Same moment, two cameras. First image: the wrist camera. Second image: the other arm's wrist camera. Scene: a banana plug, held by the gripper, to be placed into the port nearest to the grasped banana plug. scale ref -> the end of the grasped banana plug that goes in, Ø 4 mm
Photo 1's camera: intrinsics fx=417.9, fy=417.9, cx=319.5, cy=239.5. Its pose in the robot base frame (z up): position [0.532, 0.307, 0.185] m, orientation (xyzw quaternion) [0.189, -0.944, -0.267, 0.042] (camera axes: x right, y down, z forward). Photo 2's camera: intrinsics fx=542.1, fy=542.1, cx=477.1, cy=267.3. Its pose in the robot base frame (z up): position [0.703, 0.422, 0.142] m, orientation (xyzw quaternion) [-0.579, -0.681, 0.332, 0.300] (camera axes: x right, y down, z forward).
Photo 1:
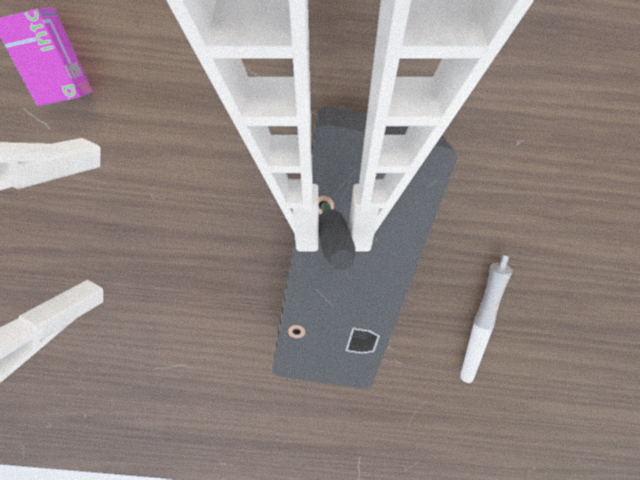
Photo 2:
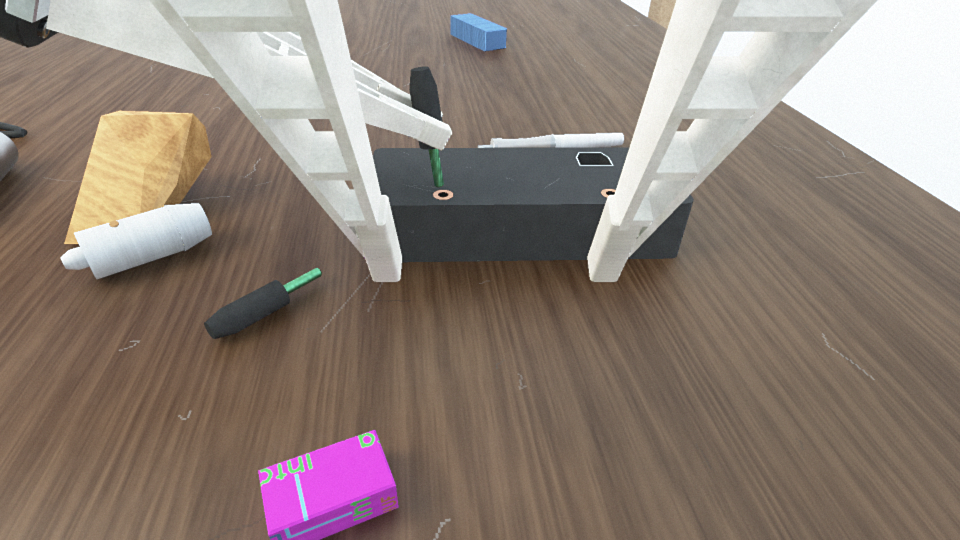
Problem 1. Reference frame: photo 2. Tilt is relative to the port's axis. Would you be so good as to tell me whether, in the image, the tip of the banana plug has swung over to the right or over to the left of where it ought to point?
It has swung 8° over to the right.
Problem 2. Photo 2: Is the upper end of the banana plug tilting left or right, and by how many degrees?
Left, 8 degrees
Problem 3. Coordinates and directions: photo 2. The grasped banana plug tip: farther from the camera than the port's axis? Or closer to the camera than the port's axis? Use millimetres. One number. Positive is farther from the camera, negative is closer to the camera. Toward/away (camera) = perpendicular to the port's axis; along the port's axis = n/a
0.7
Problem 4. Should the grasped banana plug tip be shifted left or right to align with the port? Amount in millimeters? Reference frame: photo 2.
1.5 mm right
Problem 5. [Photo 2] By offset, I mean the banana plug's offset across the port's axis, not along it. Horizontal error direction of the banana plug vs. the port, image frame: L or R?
L
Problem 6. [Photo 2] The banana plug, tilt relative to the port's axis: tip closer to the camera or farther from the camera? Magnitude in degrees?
5° closer
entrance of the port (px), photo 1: (323, 205)
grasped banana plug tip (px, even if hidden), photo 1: (325, 206)
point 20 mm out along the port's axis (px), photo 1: (322, 229)
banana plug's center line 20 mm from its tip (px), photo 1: (331, 225)
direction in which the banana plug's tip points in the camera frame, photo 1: [-0.09, -0.41, 0.91]
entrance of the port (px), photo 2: (443, 194)
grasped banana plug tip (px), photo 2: (439, 185)
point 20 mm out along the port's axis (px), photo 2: (442, 151)
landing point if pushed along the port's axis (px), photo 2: (439, 194)
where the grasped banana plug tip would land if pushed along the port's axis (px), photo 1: (325, 202)
